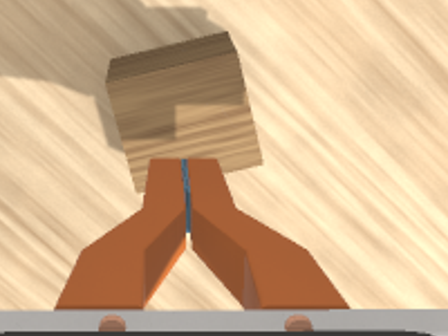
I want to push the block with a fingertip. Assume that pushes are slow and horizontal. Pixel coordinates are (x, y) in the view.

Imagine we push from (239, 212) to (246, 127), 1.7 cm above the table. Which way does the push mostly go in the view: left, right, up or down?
up

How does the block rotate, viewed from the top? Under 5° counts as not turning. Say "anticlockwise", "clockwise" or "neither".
anticlockwise
